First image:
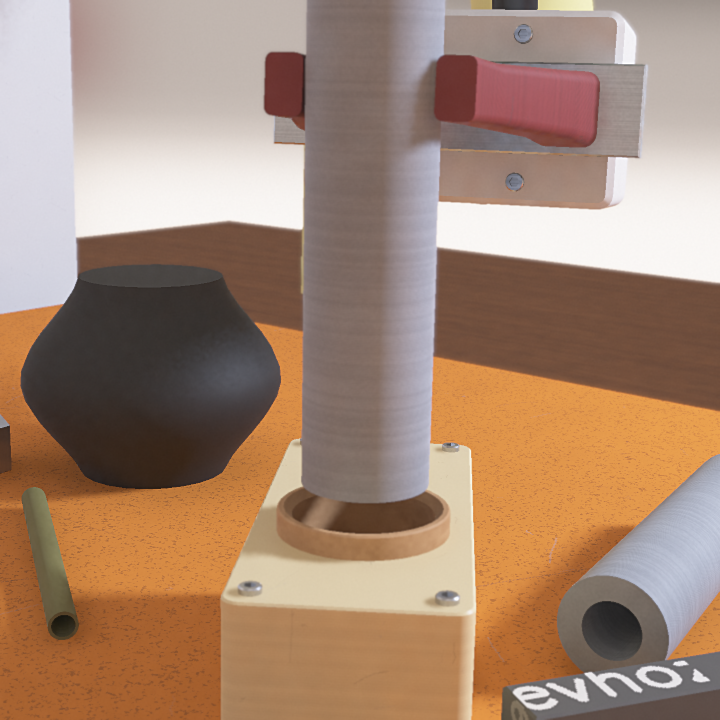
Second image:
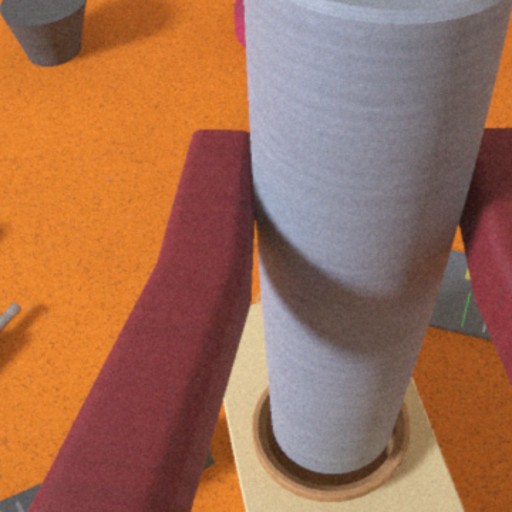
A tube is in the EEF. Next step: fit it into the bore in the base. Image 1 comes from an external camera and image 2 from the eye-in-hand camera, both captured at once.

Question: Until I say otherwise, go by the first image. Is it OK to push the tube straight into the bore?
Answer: Yes. It's lined up and straight, so guide it straight in.
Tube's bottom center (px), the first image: (364, 481)
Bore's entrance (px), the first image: (363, 505)
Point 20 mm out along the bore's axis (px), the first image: (365, 418)
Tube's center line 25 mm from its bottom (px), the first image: (367, 372)
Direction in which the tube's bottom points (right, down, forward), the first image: [-0.02, 0.97, 0.22]
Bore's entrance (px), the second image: (331, 424)
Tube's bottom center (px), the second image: (332, 419)
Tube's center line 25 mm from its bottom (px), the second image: (338, 377)
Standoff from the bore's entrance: 5 mm
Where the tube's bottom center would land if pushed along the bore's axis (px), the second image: (331, 427)
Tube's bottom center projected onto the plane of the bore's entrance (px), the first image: (364, 504)
